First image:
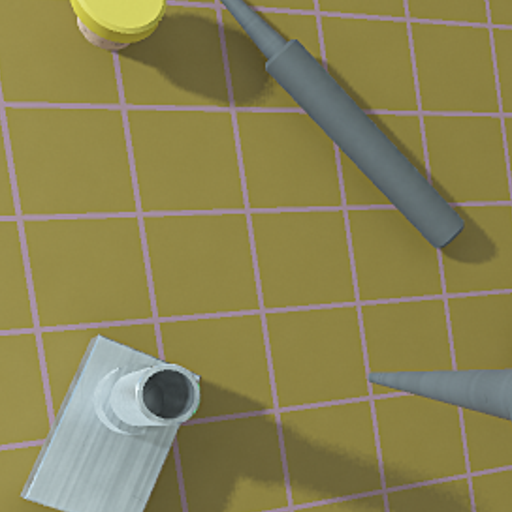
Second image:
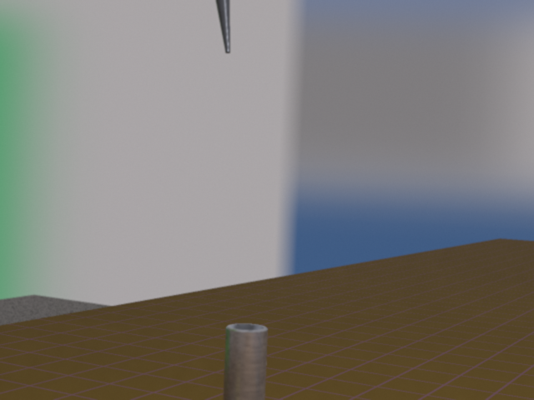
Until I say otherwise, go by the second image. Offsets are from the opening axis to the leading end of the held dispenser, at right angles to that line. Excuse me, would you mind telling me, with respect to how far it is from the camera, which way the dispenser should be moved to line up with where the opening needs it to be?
Nearer the camera

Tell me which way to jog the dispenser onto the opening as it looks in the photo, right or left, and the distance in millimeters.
Right, 9.5 millimeters

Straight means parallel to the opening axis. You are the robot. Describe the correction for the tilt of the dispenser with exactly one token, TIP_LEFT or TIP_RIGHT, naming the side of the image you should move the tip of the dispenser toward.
TIP_LEFT

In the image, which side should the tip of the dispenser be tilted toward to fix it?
Left

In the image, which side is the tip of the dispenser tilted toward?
Right

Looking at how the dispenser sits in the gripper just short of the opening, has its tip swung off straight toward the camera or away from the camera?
Its tip has swung 14.9° toward the camera.

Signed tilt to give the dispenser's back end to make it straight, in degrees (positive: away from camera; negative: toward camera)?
-14.9°

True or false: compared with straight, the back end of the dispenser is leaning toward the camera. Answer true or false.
false
